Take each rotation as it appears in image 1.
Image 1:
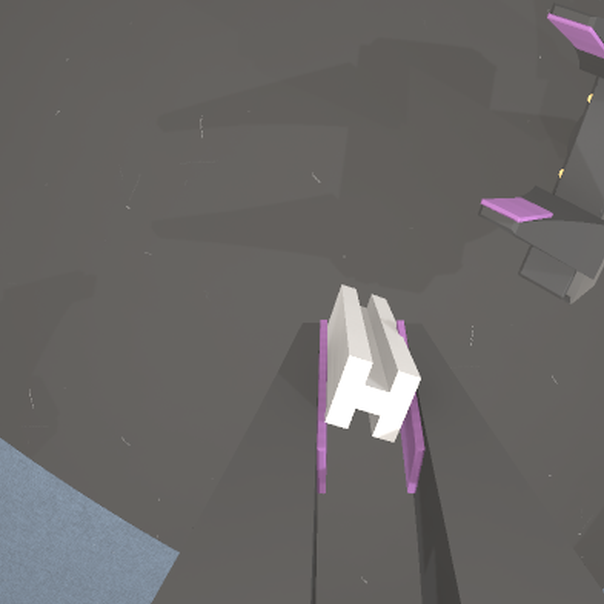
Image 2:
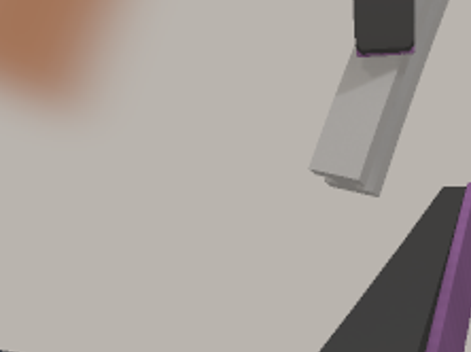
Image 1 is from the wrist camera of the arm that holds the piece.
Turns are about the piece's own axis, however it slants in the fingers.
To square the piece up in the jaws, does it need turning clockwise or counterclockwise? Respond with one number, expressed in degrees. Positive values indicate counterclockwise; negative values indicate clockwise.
18
